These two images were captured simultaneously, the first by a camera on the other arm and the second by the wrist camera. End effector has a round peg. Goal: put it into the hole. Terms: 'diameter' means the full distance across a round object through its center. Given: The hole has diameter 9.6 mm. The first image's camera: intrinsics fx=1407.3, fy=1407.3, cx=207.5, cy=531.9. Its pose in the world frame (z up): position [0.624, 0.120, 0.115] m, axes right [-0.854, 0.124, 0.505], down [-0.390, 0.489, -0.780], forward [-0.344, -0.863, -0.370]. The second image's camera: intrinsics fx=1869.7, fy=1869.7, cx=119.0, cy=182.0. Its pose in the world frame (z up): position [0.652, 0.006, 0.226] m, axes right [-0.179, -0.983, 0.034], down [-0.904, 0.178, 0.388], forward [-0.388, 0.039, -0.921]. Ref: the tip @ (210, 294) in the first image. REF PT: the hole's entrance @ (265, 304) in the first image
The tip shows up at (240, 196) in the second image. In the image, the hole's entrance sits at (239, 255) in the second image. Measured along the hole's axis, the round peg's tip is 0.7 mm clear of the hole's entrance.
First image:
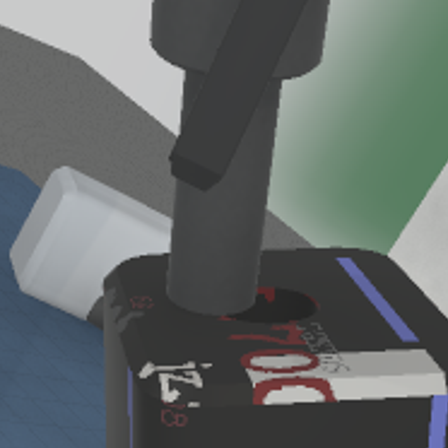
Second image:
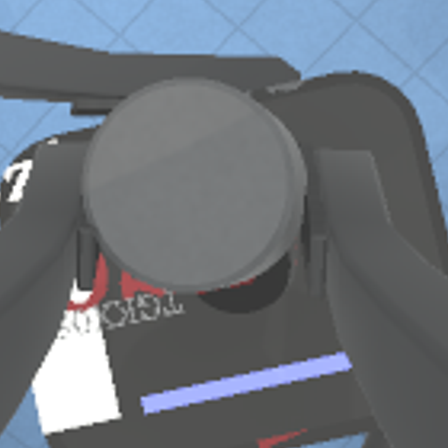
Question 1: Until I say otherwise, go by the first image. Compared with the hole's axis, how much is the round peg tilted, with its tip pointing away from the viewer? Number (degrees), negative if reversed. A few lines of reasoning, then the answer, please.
Tip at (210, 294)
10 mm back along its center line: (221, 187)
If it were straight, that would be at (212, 181)
The difference has a component of 3.8 px toward the viewer
At about 3.04 px/mm, that's 3.8 / 3.04 = 1.2 mm
Its tail end leans asin(1.2 / 10) = 7° that way, so its tip points away from the viewer
Final answer: +7

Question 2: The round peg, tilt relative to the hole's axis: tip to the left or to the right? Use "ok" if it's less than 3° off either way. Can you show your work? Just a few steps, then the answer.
Tip at (210, 294)
10 mm back along its center line: (221, 187)
If it were straight, that would be at (212, 181)
The difference has a component of 9.4 px to the right
At about 11.77 px/mm, that's 9.4 / 11.77 = 0.8 mm
Its tail end leans asin(0.8 / 10) = 5° that way, so its tip points to the left
Final answer: Left

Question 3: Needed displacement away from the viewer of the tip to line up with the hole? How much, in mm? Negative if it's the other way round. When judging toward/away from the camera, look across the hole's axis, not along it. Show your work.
Tip at (210, 294), hole at (265, 304)
Gap along the axis ≈ 0.7 mm
Pushed straight in, it lands at (210, 302)
Its miss has a component of 1.0 px away from the viewer
Scale that way ≈ 3.74 px/mm
Offset = 1.0 / 3.74 = 0.3 mm
Final answer: -0.3
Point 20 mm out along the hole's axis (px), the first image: (273, 71)
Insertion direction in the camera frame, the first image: [-0.02, 0.88, 0.48]
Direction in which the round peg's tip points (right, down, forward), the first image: [-0.09, 0.81, 0.58]
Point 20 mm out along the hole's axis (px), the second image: (245, 234)
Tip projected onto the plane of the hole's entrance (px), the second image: (240, 196)

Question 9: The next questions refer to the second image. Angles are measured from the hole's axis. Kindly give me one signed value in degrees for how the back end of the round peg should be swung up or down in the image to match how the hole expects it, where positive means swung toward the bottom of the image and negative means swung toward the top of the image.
-5°
